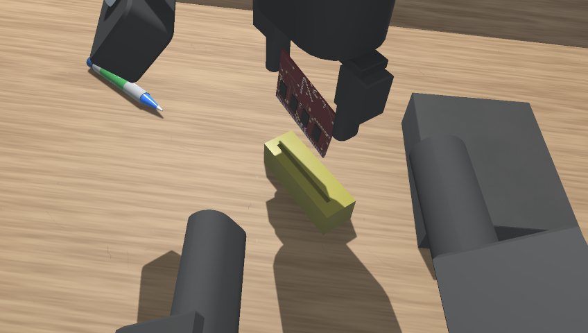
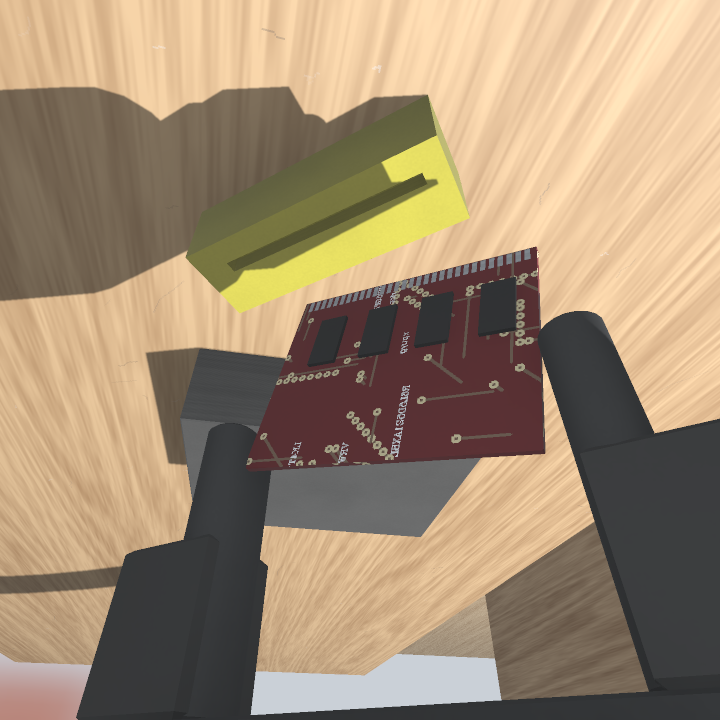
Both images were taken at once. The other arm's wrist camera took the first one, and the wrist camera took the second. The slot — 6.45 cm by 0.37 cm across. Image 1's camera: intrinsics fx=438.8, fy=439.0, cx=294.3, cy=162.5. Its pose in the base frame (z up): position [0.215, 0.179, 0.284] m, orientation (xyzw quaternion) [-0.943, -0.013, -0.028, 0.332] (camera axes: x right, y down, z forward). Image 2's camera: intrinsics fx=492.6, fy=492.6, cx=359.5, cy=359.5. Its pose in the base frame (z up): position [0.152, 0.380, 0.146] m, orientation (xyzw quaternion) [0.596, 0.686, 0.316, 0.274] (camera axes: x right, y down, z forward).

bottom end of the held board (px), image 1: (299, 125)
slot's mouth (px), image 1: (302, 171)
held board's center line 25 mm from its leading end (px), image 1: (303, 106)
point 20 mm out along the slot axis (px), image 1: (304, 154)
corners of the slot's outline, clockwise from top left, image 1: (276, 145), (280, 143), (330, 200), (326, 203)
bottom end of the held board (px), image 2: (409, 280)
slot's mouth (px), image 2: (320, 226)
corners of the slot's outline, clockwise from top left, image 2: (226, 263), (422, 172), (427, 184), (234, 271)
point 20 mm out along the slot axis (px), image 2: (316, 271)
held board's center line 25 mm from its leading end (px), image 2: (393, 355)
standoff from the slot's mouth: 24.8 mm
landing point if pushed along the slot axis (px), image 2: (403, 223)
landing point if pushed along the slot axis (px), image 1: (297, 147)
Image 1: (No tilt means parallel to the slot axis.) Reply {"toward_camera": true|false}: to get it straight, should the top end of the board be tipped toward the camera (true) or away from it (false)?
{"toward_camera": false}
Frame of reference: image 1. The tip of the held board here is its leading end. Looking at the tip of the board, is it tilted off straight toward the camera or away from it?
Away
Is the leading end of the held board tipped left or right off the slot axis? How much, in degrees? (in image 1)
4.2° left
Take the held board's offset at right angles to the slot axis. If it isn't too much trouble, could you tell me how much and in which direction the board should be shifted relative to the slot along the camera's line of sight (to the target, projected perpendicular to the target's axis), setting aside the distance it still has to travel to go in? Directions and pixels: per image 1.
23.2 mm toward the camera
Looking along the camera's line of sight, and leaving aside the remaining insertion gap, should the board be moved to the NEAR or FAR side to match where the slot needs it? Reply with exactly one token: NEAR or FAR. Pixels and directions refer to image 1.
NEAR
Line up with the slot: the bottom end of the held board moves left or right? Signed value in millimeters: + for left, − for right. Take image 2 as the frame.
24.0
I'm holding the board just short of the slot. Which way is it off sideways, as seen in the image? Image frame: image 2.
Right.
